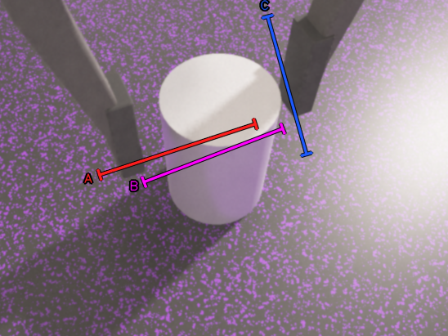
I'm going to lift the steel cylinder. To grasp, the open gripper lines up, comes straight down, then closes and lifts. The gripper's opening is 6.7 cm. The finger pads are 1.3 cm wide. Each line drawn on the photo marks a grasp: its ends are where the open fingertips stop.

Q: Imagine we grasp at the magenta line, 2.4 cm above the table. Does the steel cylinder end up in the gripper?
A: Yes.
